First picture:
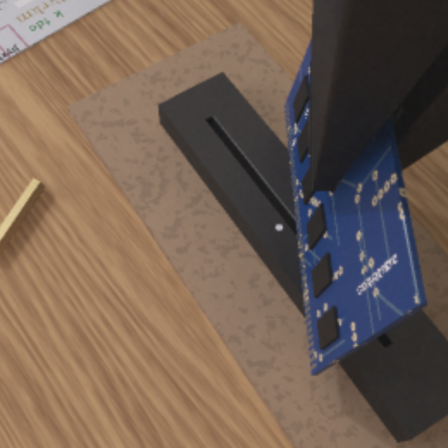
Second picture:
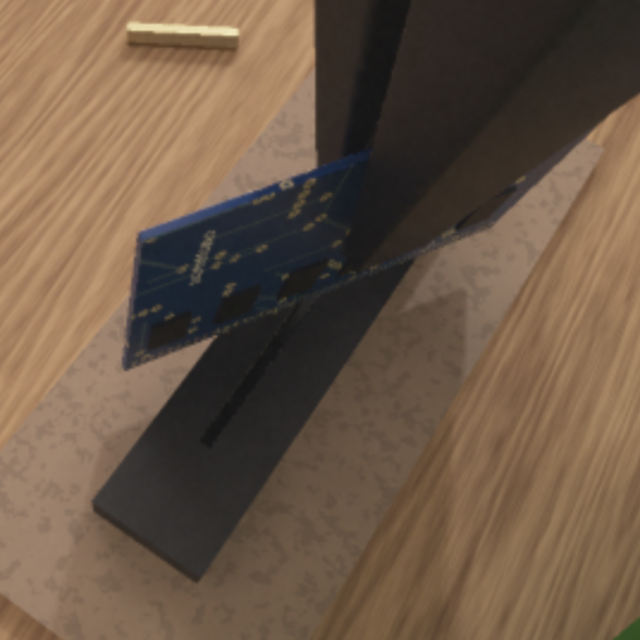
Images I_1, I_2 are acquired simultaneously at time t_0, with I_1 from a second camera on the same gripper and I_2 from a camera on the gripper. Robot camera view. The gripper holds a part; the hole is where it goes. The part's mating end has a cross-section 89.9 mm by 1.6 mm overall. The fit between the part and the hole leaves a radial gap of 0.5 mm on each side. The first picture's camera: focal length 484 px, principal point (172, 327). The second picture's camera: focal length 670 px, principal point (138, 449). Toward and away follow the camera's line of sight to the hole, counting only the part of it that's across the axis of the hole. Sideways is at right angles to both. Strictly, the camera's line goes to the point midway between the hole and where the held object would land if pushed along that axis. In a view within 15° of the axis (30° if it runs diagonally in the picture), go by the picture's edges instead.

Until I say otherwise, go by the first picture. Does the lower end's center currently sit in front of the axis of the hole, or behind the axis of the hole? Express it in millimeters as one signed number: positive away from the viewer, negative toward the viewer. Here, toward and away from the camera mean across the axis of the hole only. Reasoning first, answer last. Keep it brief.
The first picture: lower end at (298, 227), hole at (291, 221)
The second picture: lower end at (313, 294), hole at (319, 284)
Let g be the gap along the axis, d the offset away from the first picture's camera, and s the offset to the right in the first picture
s ≈ 2.8 mm
In the first picture it looks -1.1 mm out along the axis: 0.54 g + 0.84 d - 0.01 s = -1.1
In the second picture it looks -0.1 mm across the axis (right is positive): 0.89 d + 0.45 s = -0.1
Solving: g = 0.4 mm, d = -1.5 mm
=> -1.5
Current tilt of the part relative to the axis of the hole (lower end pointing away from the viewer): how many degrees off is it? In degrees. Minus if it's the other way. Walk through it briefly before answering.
If it were straight, the part would be seen about 33° from end-on
It's seen about 36° from end-on
Its top leans 36 - 33 = 3° away from the viewer, so its lower end points toward the viewer
=> -3
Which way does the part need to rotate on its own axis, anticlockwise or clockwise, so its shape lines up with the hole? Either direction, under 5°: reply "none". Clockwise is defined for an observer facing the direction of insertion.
Anticlockwise
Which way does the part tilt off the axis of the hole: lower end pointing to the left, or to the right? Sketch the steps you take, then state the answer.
Lower end at (298, 227)
10 mm back along its center line: (310, 208)
If it were straight, that would be at (306, 209)
The difference has a component of 3.6 px to the right
At about 3.66 px/mm, that's 3.6 / 3.66 = 1.0 mm
Its top leans asin(1.0 / 10) = 6° that way, so its lower end points to the left
=> Left
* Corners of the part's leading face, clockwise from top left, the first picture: (284, 112), (289, 112), (316, 367), (310, 367)
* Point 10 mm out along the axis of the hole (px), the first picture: (298, 202)
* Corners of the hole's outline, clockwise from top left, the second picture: (408, 150), (418, 155), (213, 442), (202, 435)
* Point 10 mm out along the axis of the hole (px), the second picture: (332, 257)
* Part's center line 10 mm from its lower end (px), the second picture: (329, 271)
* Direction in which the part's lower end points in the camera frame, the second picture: [-0.07, 0.22, 0.97]
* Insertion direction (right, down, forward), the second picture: [-0.02, 0.32, 0.95]
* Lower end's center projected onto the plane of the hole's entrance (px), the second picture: (312, 295)
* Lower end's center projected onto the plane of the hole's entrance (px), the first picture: (298, 228)
